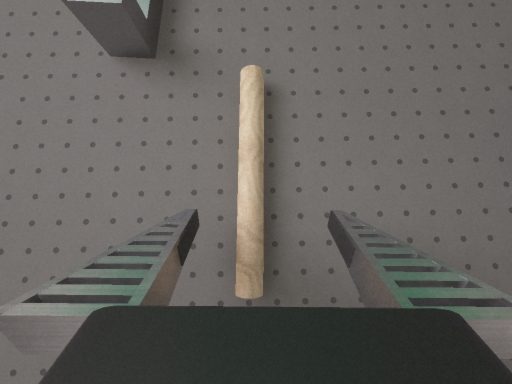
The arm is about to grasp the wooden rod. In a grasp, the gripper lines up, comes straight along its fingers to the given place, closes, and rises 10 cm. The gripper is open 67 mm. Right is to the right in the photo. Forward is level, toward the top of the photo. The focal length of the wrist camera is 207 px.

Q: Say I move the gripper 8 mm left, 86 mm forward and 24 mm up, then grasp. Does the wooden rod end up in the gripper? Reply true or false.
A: false

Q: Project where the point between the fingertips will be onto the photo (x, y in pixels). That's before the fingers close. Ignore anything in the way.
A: (247, 28)

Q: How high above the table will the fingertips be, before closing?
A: 53 mm

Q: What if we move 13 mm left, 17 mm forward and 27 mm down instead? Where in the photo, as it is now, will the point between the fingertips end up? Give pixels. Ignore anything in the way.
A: (242, 191)
